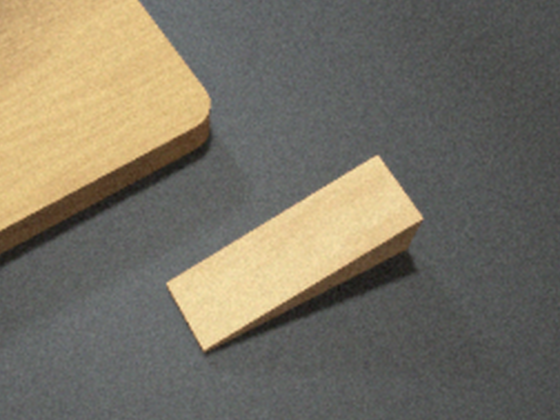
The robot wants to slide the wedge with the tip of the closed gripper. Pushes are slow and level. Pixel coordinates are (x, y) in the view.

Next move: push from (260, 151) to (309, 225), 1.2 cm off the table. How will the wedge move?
It slides along with almost no turn.
